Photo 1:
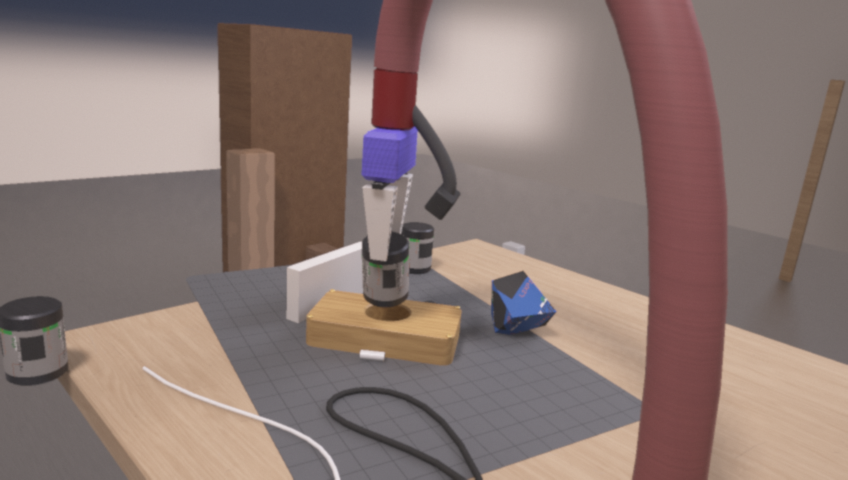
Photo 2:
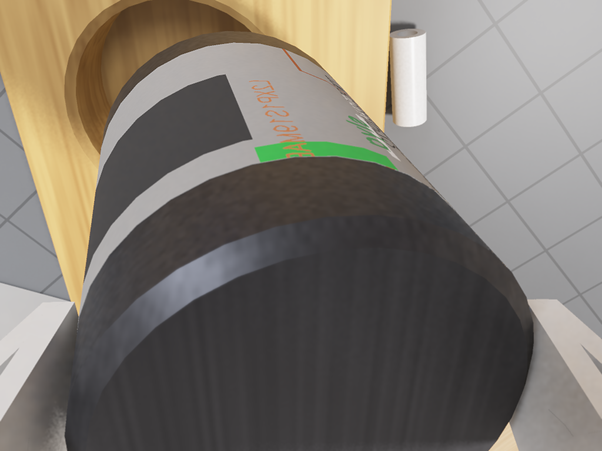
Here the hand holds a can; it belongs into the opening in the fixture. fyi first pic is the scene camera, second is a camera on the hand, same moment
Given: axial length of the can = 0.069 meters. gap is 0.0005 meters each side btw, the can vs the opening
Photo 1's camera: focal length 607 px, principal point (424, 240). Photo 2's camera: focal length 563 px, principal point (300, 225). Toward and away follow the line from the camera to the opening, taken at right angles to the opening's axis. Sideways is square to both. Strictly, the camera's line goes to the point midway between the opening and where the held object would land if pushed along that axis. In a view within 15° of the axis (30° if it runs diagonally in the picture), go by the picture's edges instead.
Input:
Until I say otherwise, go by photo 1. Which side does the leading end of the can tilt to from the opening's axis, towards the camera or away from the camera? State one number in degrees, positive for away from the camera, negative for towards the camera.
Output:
13
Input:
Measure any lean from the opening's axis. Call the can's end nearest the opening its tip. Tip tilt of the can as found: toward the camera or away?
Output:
As found, the tip is tilted 13° away from the camera.
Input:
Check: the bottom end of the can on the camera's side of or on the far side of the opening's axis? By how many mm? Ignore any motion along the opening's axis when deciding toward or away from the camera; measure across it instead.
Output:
14.6 mm to the camera's side
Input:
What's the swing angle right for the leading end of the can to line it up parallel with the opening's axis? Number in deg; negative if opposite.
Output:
-3
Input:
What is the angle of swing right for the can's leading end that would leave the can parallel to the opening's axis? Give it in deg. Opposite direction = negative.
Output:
-3
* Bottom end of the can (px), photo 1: (385, 295)
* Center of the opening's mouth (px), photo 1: (387, 311)
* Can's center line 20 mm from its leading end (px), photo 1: (385, 280)
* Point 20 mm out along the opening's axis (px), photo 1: (388, 294)
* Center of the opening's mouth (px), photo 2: (181, 112)
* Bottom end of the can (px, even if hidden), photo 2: (232, 155)
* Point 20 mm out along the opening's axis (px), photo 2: (164, 146)
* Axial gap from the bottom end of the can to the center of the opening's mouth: 25.2 mm
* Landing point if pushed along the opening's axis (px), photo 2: (243, 111)
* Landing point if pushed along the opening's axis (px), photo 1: (384, 316)
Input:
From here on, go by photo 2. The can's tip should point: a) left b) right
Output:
b
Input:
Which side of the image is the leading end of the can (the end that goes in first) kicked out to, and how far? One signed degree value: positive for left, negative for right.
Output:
13°
